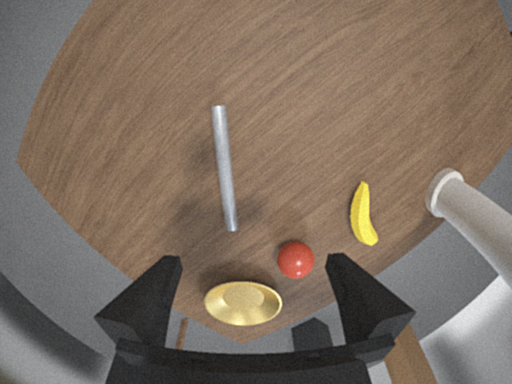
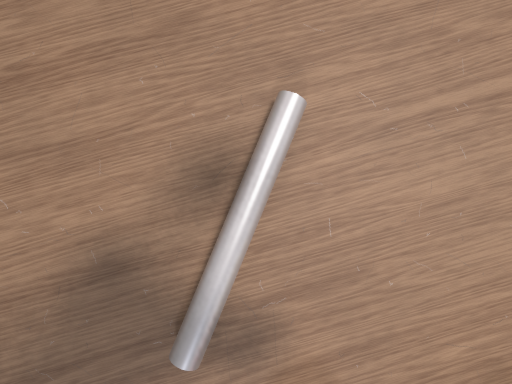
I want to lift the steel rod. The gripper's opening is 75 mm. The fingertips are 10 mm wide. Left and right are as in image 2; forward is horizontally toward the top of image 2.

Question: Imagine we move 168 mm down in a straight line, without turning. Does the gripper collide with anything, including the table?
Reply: No
